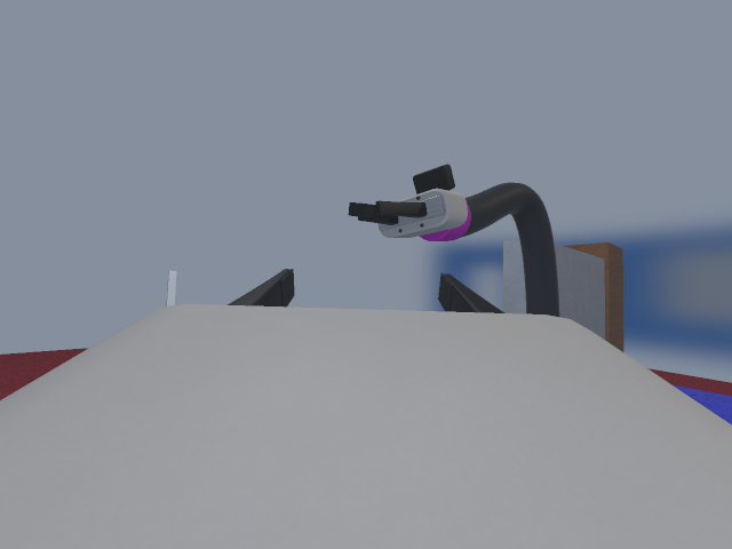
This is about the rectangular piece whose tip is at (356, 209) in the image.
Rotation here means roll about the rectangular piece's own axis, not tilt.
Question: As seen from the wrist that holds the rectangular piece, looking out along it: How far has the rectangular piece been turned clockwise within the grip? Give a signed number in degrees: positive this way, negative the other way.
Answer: -18
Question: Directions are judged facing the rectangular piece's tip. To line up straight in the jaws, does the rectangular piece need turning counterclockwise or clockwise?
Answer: counterclockwise
